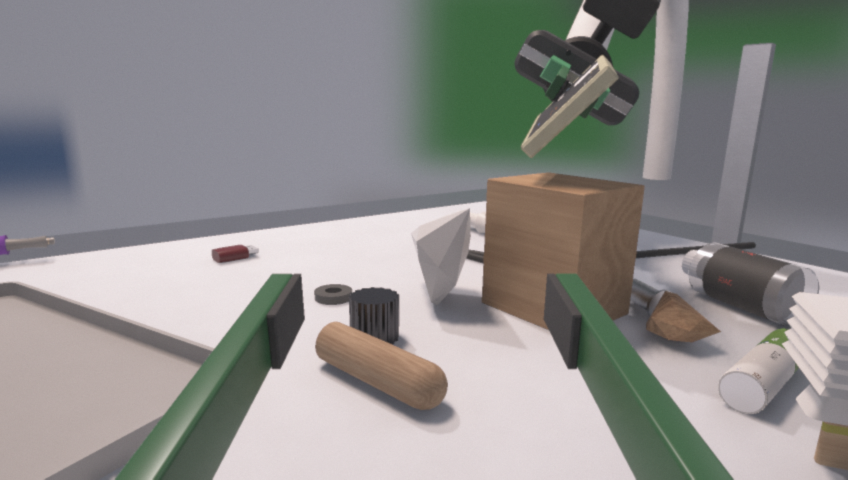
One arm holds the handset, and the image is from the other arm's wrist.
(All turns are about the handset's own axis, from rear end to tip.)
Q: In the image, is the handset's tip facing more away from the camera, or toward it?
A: Toward
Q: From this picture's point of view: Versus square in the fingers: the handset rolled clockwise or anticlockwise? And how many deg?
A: Clockwise, 15.4°
